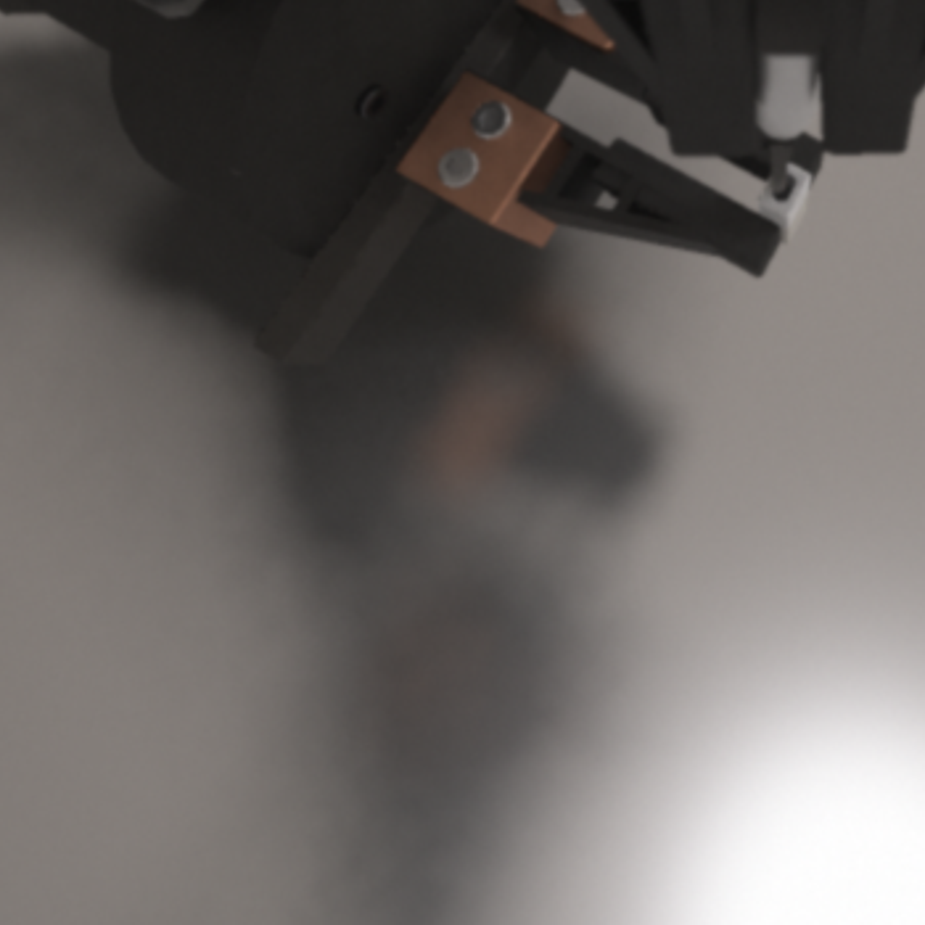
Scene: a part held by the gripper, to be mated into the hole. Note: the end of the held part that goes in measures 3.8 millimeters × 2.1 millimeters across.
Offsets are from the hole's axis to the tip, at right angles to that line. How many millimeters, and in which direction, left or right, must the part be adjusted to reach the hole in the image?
0.9 mm, right
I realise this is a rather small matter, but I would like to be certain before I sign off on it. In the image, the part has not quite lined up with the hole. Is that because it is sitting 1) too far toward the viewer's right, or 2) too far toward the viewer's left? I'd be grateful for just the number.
2
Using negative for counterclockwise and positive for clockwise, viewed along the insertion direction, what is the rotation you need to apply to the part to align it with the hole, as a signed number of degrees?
+27°
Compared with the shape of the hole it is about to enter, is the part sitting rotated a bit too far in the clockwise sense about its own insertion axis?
No
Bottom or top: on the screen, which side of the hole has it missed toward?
top
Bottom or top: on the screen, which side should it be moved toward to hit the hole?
bottom
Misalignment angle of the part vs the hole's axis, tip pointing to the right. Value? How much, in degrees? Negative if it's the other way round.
-1
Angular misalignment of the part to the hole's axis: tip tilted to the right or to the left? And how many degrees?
left, 1°
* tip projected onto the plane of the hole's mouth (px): (778, 180)
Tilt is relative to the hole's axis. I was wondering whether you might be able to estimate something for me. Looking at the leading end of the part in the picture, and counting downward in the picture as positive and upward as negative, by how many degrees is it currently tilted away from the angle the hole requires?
+2°
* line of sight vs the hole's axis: 11°
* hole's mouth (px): (784, 187)
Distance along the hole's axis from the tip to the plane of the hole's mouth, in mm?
Can't tell exactly when looking along the axis: about 0 to 4 mm. A side view would help.
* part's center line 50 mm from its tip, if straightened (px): (774, 53)
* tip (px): (778, 178)
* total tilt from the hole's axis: 3°
